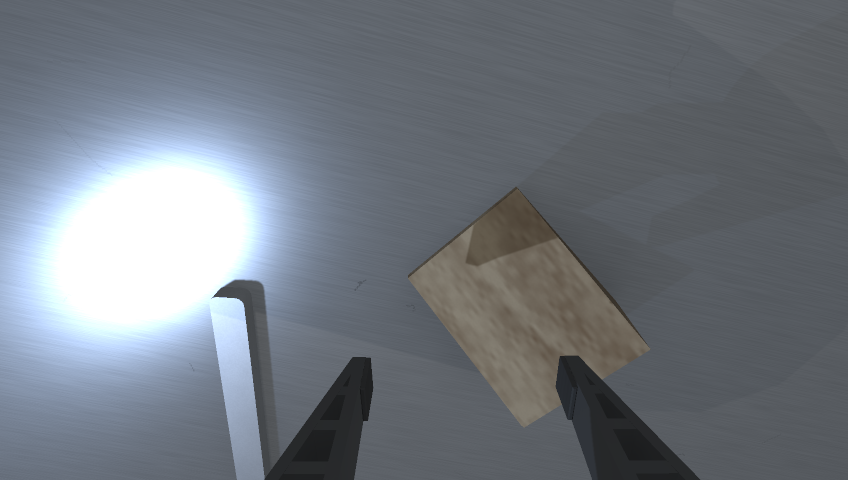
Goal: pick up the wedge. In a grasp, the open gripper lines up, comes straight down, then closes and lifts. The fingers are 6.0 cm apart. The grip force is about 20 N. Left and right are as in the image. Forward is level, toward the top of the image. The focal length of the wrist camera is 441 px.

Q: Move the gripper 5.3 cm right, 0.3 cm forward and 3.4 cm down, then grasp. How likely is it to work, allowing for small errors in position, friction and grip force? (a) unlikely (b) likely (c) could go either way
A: a

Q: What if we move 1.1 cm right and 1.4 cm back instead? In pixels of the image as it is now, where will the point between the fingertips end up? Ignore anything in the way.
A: (496, 406)
